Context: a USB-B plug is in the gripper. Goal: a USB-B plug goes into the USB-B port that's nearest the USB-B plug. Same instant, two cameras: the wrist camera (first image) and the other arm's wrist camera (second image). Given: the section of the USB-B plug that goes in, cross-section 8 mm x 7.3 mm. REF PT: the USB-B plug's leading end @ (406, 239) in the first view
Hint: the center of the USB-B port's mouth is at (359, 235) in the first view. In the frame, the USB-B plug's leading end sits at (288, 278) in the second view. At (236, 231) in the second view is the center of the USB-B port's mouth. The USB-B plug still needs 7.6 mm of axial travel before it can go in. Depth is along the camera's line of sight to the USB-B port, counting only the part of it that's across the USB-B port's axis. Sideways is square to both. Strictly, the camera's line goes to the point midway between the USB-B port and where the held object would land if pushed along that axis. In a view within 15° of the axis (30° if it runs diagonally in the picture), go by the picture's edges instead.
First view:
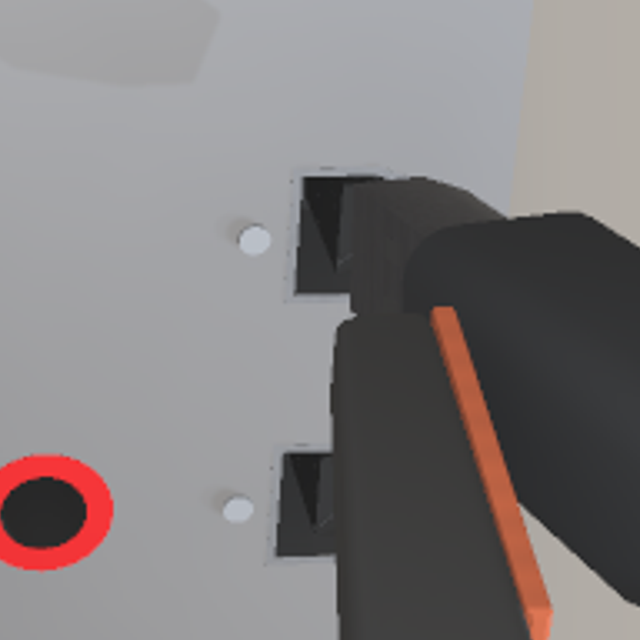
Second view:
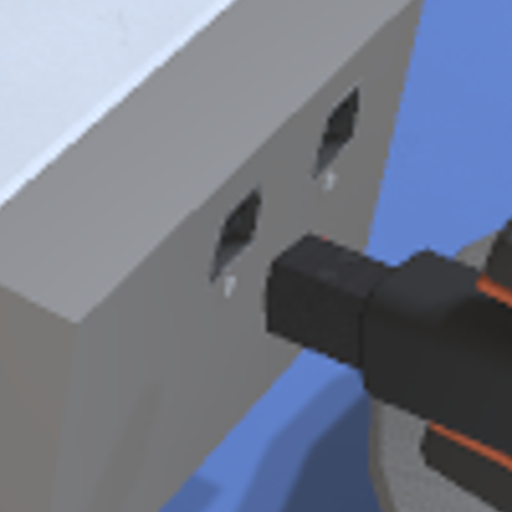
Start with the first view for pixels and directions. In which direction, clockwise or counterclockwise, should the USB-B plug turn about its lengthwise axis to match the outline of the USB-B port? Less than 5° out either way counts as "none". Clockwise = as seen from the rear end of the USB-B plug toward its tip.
none
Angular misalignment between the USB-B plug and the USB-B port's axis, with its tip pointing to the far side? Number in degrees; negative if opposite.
2.2
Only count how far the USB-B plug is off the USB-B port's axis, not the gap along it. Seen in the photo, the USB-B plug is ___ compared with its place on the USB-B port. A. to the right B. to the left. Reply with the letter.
A
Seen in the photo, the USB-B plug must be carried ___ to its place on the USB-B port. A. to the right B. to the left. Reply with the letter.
B
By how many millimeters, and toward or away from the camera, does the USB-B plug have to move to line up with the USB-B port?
3 mm away from the camera.
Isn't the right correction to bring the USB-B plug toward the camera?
No
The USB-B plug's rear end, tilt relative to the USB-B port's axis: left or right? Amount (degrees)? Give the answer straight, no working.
14.3° right
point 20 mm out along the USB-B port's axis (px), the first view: (431, 403)
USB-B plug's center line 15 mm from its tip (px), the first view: (525, 330)
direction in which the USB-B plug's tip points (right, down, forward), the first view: [-0.27, -0.31, 0.91]
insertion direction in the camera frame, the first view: [-0.06, -0.46, 0.89]
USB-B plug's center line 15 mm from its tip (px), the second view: (422, 332)
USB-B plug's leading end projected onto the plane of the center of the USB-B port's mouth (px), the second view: (218, 243)
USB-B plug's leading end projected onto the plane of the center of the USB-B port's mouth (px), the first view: (379, 181)
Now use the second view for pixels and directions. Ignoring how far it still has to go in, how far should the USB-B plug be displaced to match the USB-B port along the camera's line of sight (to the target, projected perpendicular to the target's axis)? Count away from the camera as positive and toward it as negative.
+3 mm
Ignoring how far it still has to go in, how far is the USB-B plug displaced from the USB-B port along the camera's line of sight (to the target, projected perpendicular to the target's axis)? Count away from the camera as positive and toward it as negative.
-3 mm
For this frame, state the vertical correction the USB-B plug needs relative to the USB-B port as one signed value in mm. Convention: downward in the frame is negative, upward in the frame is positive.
+2 mm
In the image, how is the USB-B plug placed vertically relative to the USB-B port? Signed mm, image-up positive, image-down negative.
-2 mm
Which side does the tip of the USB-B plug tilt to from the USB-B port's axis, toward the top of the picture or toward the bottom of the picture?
down
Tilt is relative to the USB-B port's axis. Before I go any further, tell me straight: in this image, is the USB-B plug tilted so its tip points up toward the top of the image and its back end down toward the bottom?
No
